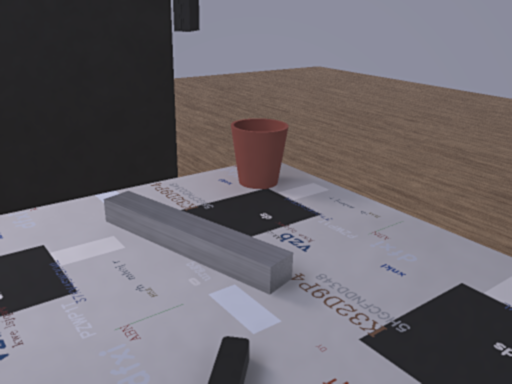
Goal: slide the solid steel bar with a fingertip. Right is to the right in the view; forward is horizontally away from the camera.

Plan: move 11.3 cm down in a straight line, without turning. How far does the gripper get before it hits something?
All the way
